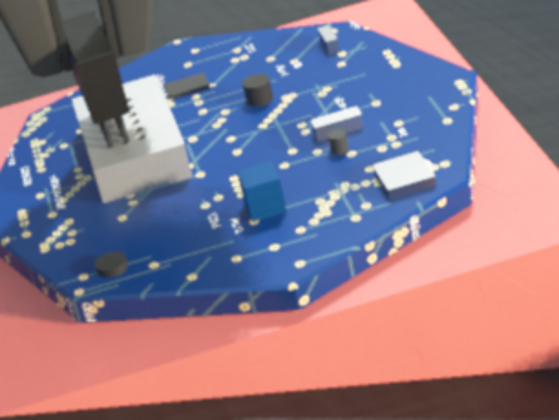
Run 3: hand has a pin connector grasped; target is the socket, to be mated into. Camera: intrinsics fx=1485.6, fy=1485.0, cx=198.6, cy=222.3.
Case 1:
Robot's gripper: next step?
Twist the pin connector 2° clockwise, as seen from its rear end. Move the pin connector 3 mm right and 1 mm farther from the camera. Then slide it straight in.
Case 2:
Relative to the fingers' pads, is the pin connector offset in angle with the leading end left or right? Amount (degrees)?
Right, 3°
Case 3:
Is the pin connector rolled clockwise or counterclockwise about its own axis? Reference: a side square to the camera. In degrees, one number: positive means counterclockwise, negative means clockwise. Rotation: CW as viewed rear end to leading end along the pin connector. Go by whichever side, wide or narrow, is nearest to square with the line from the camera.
4
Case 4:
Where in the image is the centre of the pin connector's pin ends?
[110, 125]
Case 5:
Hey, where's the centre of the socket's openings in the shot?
[125, 120]
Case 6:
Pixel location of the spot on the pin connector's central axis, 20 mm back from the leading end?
[87, 43]
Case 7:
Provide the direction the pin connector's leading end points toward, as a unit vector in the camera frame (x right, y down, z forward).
[0.21, 0.81, 0.54]
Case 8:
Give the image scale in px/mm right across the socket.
4.7
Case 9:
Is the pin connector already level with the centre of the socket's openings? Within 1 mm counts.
Yes
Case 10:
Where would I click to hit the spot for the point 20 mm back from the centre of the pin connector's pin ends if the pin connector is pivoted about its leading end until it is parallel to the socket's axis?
[87, 43]
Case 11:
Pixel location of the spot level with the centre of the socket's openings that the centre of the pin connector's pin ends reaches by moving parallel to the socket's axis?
[110, 126]
